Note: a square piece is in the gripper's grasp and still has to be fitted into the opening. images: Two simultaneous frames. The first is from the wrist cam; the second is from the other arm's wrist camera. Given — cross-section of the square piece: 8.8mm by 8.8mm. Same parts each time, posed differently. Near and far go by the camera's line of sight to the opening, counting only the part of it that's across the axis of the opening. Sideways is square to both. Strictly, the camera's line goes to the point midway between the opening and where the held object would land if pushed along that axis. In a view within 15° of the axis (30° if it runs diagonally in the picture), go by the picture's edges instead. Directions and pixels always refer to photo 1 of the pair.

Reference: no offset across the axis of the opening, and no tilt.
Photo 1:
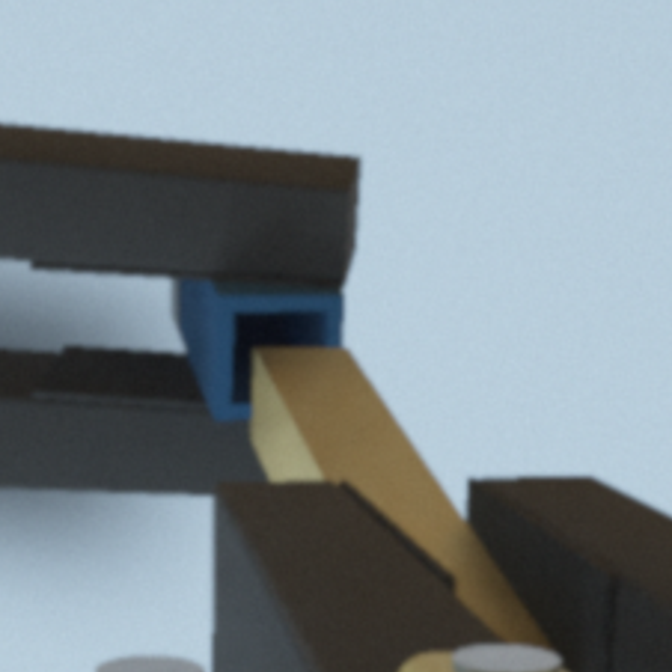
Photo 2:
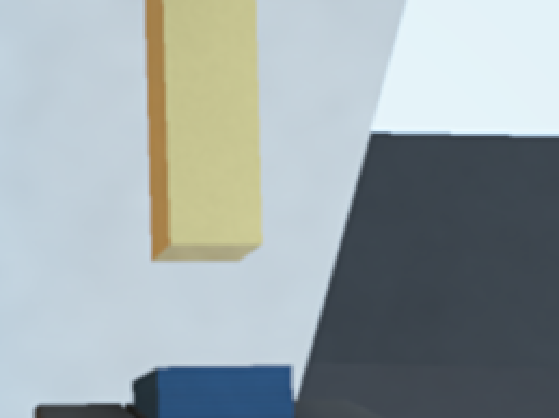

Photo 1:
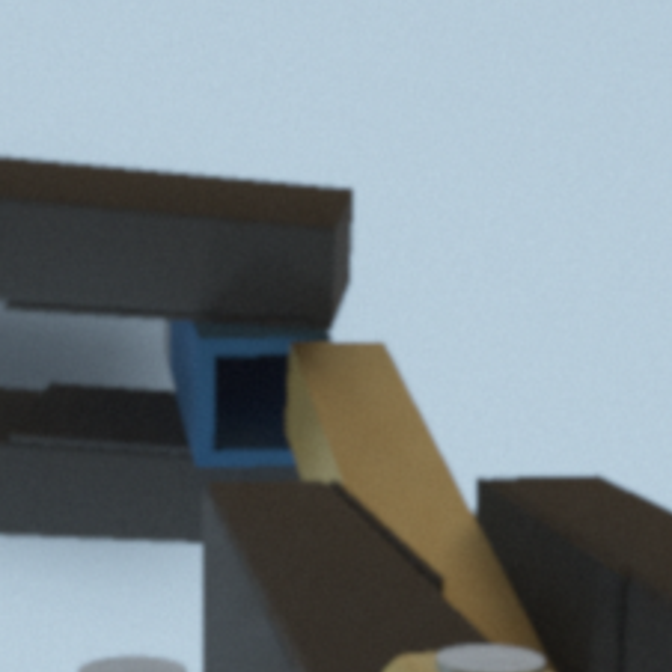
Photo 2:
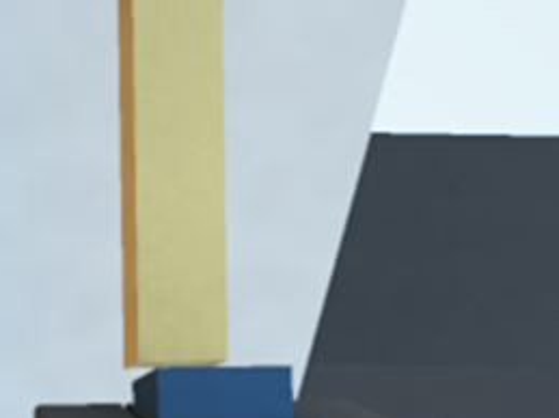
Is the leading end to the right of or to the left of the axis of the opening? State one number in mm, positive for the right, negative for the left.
6.7
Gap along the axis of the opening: 1.6 mm
